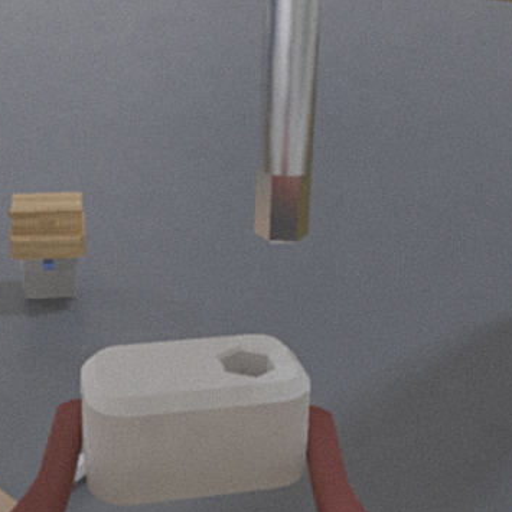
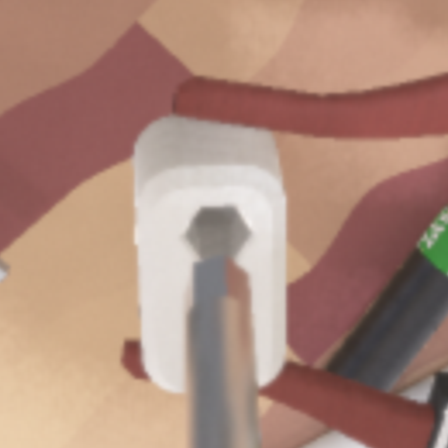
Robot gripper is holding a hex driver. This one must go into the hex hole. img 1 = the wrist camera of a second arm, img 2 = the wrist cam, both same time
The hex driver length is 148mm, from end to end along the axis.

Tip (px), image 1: [281, 236]
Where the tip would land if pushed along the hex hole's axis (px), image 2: [207, 201]
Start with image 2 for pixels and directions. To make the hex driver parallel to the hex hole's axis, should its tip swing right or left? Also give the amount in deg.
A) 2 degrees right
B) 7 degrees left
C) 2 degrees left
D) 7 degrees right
C
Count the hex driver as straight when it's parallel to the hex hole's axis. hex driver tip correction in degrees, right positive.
-2
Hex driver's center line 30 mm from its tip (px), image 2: [222, 427]
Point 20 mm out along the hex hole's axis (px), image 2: [229, 321]
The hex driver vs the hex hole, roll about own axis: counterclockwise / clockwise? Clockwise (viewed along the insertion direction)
Counterclockwise
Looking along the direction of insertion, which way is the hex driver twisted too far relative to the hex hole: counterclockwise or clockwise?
counterclockwise
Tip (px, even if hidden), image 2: [217, 280]
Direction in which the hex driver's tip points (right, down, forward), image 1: [-0.02, 0.97, 0.25]
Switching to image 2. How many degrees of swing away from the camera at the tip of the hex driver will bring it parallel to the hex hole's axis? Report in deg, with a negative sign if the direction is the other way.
-1
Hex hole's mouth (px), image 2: [218, 235]
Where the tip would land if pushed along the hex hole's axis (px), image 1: [275, 354]
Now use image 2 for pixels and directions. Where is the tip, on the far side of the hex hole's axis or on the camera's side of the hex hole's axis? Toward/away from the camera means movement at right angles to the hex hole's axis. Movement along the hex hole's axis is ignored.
Camera's side
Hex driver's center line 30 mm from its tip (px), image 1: [291, 24]
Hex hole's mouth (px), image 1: [248, 360]
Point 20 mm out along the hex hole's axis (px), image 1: [252, 233]
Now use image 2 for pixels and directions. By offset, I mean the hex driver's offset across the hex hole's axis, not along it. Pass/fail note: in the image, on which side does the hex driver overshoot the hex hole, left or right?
Left
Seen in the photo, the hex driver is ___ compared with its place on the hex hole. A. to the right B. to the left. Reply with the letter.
B
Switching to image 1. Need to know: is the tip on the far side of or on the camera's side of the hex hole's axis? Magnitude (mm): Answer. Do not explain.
Far side, 2.5 mm
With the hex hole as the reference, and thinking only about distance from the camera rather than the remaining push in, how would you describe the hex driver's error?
Further from the camera than the target
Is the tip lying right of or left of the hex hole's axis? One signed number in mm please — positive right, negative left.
4.1
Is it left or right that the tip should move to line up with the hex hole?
Left
